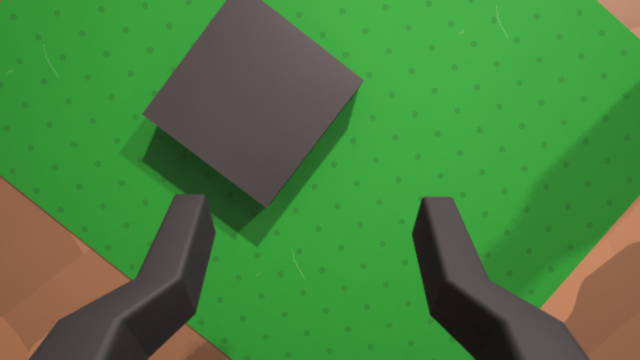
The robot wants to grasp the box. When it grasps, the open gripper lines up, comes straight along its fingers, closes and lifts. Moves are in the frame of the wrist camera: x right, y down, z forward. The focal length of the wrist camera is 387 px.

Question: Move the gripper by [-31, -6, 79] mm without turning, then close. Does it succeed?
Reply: No
